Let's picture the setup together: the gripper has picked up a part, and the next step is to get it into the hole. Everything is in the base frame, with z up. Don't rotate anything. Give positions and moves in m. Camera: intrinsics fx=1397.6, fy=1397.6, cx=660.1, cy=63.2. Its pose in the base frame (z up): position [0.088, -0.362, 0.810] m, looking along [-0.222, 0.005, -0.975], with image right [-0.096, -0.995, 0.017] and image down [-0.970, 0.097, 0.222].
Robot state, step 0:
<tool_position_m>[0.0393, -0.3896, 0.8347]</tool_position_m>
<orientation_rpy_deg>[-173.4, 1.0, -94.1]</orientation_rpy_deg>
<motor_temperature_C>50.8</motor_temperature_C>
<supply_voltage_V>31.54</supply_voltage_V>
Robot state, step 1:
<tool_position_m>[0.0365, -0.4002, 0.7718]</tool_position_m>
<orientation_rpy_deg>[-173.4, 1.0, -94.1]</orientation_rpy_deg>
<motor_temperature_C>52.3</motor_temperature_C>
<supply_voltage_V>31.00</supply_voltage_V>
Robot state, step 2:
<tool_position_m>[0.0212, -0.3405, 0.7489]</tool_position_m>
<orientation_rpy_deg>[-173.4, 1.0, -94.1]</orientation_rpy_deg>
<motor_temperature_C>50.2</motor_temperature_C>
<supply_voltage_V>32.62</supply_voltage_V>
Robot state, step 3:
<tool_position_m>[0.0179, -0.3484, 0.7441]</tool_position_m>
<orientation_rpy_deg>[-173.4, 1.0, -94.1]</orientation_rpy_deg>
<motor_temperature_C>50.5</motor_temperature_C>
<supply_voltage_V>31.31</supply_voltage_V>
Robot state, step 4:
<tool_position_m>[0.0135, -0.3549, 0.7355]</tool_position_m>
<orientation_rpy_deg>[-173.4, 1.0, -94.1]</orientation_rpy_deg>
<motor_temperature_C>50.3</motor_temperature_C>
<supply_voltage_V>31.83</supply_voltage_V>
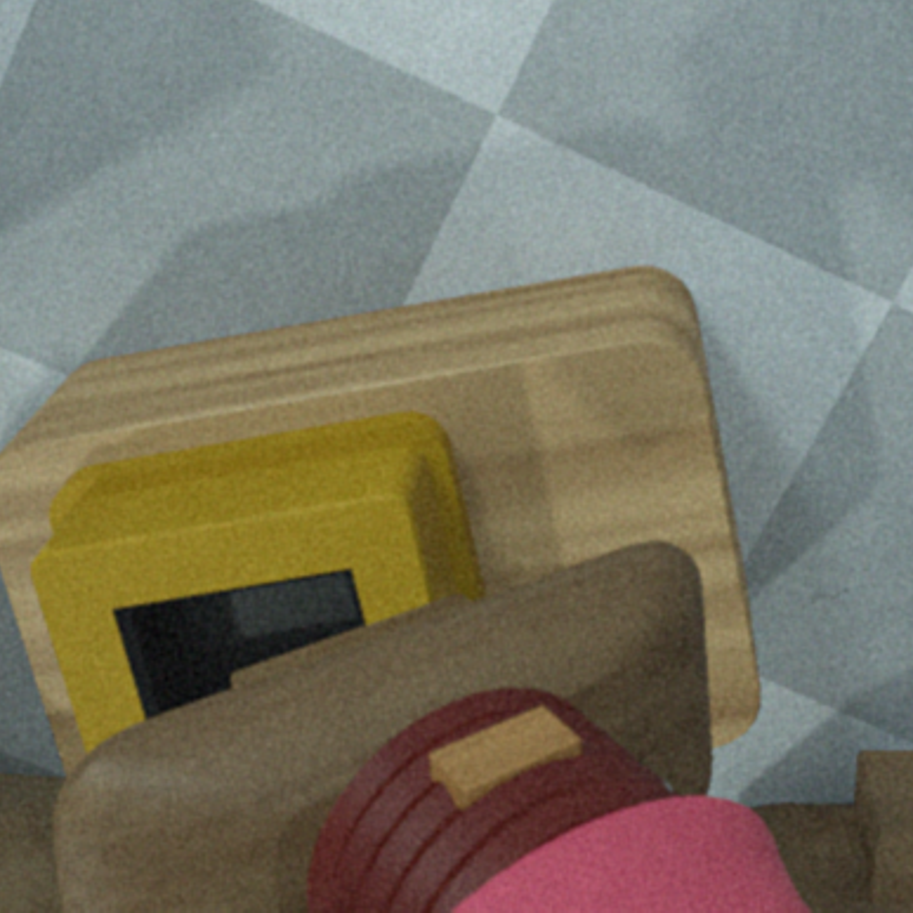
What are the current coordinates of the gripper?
[0.0135, -0.3549, 0.7355]
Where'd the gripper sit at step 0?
[0.0393, -0.3896, 0.8347]
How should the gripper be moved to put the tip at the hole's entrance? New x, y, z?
[0.0097, -0.3424, 0.7231]
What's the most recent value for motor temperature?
50.3 C
